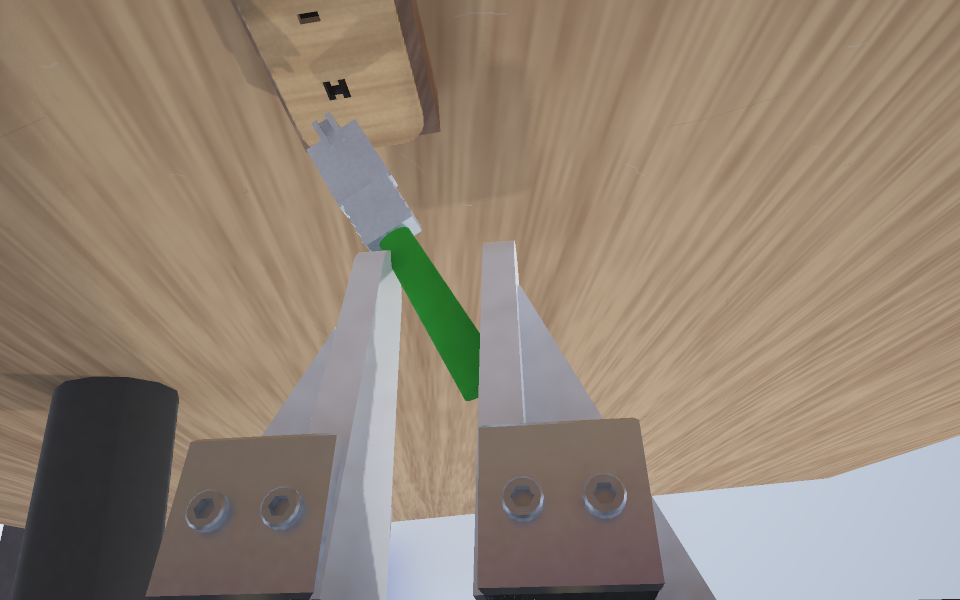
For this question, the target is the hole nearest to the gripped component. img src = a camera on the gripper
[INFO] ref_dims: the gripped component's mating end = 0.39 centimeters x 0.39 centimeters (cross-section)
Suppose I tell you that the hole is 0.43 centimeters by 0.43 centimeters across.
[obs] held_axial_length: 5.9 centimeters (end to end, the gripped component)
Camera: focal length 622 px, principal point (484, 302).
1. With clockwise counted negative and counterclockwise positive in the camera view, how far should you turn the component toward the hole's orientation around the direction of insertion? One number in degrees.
-9°
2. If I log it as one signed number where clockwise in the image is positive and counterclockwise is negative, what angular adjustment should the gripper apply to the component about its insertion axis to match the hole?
9°
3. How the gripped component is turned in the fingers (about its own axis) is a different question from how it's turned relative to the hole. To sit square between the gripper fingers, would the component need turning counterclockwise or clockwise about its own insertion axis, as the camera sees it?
Clockwise
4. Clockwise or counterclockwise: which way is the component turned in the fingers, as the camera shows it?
counterclockwise
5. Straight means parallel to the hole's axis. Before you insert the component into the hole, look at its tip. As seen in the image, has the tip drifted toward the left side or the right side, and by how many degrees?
The left side, 24 degrees
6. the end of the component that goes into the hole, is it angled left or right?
left
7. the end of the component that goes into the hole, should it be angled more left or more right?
right
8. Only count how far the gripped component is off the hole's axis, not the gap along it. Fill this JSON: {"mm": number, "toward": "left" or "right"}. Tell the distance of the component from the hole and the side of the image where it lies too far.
{"mm": 1.8, "toward": "left"}
